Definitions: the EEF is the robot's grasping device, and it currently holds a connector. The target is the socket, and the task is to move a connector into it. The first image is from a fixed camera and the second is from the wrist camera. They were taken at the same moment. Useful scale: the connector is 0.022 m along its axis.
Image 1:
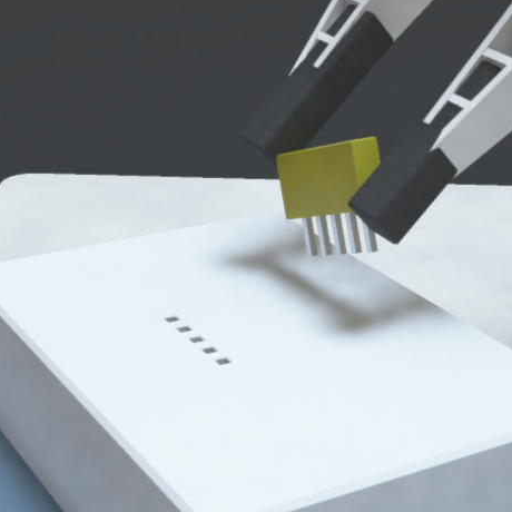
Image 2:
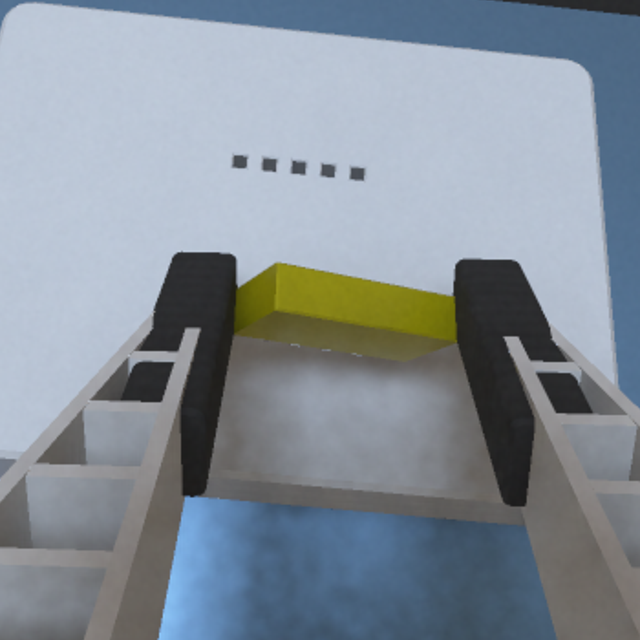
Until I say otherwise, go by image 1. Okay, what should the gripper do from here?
Tilt the connector's back end 12° to the right and 19° toward the viewer, pivoting on its bottom. Twist it 3° clockwise, as seen from its back end. Shift the connector 27.6 mm to the left and 18.6 mm toward the viewer. Then guide it straight in.
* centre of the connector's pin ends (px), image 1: (341, 254)
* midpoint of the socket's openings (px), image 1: (196, 338)
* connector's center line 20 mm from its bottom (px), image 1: (325, 155)
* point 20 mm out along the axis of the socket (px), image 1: (197, 240)
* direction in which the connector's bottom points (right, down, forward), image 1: [0.17, 0.98, 0.04]
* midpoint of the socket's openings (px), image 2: (299, 167)
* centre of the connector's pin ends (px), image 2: (294, 340)
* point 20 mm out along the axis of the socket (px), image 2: (310, 109)
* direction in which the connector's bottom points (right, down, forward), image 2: [-0.44, 0.37, 0.82]
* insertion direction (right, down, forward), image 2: [-0.08, 0.44, 0.89]
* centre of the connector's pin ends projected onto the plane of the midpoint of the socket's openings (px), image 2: (289, 358)
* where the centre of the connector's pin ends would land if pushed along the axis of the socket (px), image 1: (338, 303)
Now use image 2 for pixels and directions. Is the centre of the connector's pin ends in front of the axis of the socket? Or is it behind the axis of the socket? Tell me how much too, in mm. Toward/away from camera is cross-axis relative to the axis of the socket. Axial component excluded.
in front, 32.8 mm
